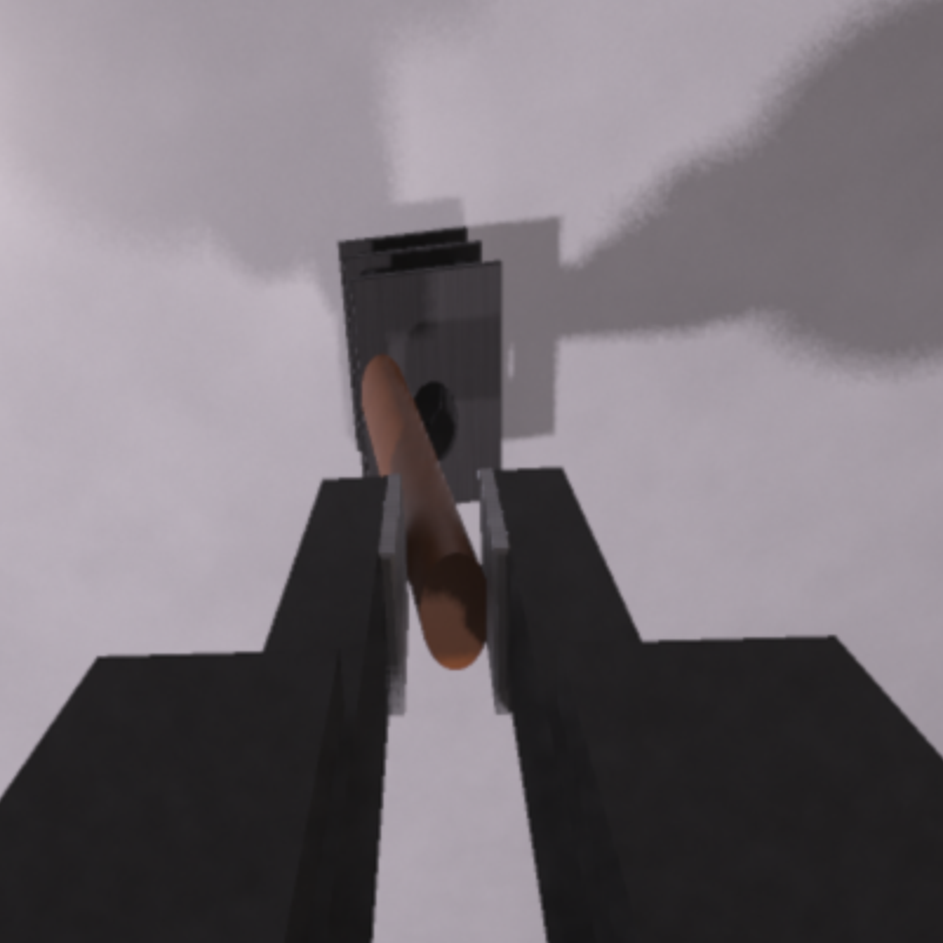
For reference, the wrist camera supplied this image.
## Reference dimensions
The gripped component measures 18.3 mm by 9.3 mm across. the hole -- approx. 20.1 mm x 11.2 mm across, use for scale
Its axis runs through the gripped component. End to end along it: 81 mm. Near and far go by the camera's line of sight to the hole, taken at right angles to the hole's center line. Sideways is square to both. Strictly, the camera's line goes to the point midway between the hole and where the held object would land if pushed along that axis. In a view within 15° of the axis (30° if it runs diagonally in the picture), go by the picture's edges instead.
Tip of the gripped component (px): (384, 397)
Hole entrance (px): (433, 423)
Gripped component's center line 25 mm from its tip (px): (399, 444)
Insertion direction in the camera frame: [-0.06, -0.51, 0.86]
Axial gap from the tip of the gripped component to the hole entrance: 19.8 mm
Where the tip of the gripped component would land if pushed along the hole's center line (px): (374, 366)
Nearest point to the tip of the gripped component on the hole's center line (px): (448, 457)
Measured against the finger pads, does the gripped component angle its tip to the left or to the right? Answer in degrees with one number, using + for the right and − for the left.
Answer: -9
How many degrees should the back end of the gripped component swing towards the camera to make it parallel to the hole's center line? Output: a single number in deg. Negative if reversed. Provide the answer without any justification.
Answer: 0
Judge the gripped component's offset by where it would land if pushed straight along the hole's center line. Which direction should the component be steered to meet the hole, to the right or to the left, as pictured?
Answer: It should be steered to the right.
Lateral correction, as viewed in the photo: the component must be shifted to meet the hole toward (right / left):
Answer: Right
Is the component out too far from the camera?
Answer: No
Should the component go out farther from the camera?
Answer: Yes
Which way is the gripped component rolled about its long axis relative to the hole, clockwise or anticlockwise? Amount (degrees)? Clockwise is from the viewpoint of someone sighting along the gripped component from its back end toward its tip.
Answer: 0°
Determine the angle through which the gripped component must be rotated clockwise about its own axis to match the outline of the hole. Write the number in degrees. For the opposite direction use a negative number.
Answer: 0
